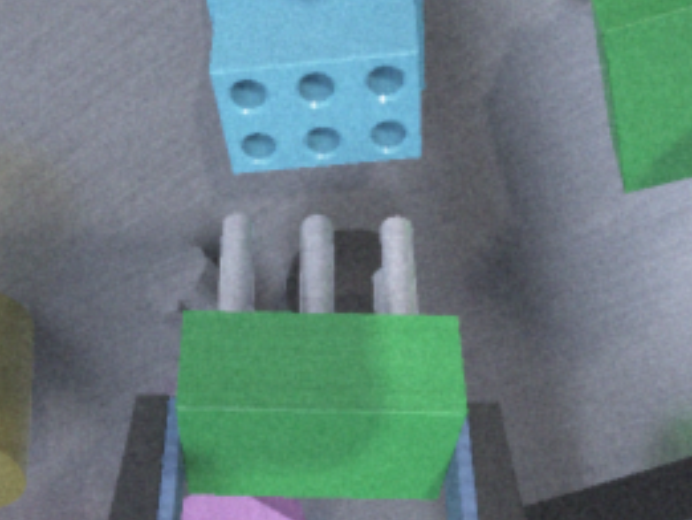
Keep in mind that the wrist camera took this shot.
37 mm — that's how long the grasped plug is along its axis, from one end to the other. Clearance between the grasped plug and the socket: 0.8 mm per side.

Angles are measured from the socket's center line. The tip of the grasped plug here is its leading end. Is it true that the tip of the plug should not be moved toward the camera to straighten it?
Yes
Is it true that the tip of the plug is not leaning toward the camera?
No
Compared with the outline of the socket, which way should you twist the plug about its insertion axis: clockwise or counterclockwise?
Twist it counterclockwise.
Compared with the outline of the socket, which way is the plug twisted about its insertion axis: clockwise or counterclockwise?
It's twisted clockwise.
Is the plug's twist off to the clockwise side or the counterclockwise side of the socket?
clockwise
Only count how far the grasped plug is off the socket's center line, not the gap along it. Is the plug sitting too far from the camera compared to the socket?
No
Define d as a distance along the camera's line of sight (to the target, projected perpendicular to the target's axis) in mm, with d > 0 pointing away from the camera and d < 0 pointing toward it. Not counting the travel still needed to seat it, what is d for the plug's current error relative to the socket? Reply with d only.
-2.0
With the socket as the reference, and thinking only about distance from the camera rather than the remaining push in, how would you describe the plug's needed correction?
Further from the camera
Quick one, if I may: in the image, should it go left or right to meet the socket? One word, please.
right
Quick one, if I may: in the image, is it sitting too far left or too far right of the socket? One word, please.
left
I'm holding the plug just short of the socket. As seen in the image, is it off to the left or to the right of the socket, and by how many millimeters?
To the left, 0.8 mm
